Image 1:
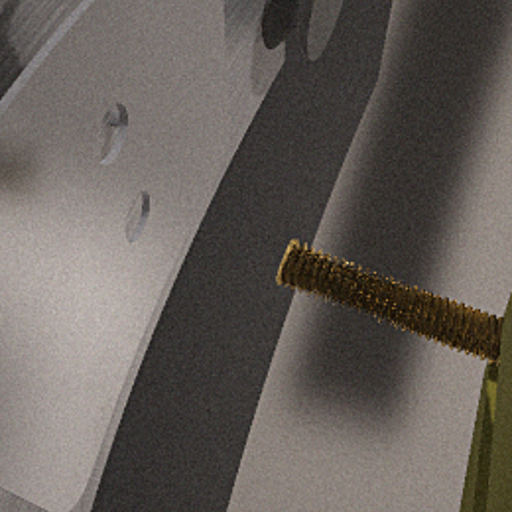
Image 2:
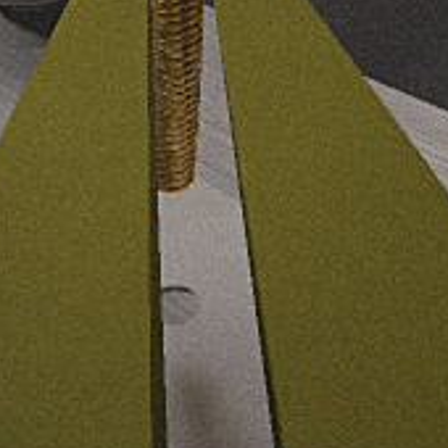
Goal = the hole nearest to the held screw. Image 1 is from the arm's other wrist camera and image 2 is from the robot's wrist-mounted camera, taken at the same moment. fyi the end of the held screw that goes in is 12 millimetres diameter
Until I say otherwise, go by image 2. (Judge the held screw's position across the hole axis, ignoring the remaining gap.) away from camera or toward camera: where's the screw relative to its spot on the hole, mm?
away from camera, 3.1 mm
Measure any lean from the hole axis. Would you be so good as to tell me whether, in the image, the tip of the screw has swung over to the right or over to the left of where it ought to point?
It has swung 5.7° over to the left.
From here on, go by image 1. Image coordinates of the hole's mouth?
(137, 216)
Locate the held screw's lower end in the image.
(284, 261)
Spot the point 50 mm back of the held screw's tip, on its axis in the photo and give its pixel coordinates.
(479, 334)
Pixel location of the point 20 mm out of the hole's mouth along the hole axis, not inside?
(210, 238)
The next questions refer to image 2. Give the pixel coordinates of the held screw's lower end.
(168, 177)
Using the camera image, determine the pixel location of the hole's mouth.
(174, 304)
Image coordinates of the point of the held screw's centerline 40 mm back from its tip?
(173, 16)
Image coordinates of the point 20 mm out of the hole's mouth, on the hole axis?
(167, 247)
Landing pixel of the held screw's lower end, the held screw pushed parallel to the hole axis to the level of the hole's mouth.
(180, 294)
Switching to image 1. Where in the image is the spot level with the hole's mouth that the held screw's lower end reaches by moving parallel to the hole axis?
(142, 219)
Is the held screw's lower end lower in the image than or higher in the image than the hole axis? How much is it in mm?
Lower, 0.3 mm
